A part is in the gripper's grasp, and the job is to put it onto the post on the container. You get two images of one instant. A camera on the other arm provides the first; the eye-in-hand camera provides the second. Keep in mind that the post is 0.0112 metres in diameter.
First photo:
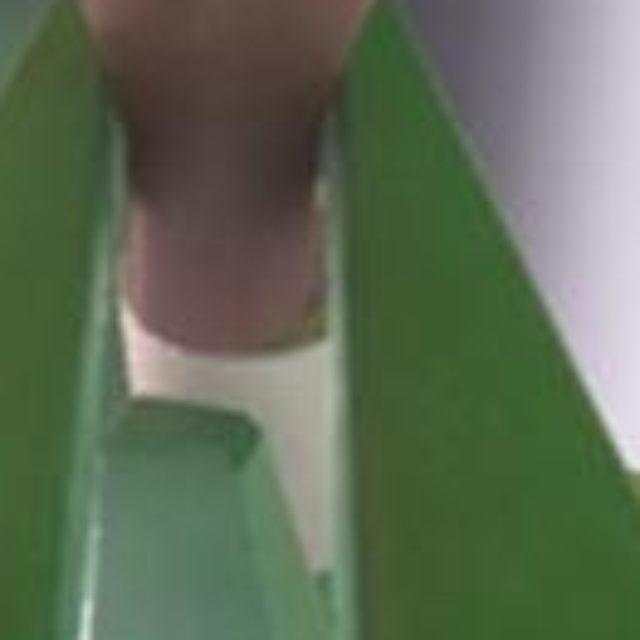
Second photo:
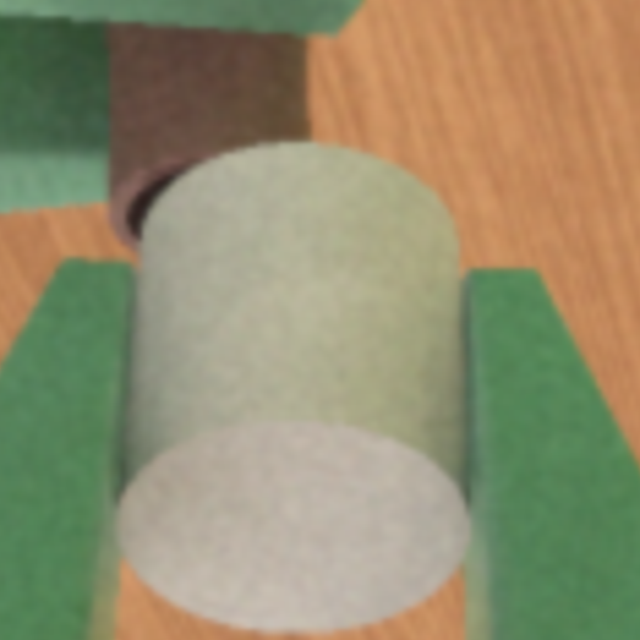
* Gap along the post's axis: 0.0024 m
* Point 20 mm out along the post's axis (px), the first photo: (211, 505)
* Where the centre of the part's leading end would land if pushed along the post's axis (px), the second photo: (298, 210)
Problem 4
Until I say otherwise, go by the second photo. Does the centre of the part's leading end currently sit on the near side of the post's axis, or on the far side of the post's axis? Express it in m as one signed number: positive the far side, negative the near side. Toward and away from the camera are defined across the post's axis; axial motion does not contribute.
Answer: -0.0003
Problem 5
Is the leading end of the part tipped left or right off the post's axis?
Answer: Right
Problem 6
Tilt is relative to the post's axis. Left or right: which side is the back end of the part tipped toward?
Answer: Left
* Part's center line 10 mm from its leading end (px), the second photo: (296, 401)
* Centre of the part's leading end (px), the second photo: (300, 249)
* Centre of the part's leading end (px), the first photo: (255, 259)
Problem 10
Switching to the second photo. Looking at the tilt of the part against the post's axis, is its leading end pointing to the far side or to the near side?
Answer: Far side
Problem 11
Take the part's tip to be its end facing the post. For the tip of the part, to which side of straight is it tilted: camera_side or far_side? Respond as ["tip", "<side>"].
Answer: ["tip", "far_side"]
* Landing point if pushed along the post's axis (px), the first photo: (256, 230)
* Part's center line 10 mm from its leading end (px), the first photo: (268, 383)
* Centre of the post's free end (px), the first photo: (217, 282)
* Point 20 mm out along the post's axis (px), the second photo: (215, 563)
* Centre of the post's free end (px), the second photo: (211, 216)
